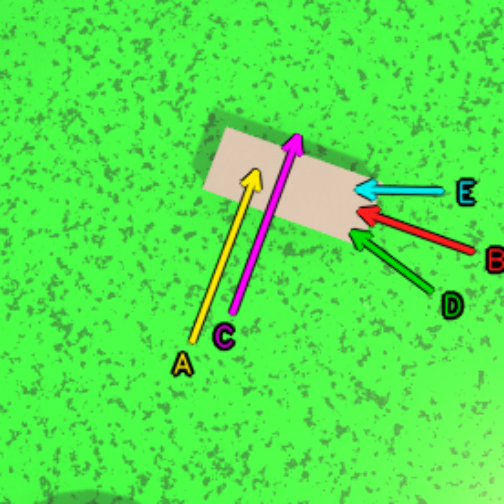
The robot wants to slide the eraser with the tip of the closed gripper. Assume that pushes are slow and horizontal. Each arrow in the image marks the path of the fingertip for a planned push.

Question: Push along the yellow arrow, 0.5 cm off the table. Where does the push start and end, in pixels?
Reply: From (192, 341) to (256, 172)

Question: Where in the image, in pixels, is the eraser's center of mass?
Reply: (294, 187)

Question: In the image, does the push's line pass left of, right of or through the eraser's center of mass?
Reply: Left of it

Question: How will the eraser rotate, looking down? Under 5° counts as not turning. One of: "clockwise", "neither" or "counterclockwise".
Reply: clockwise
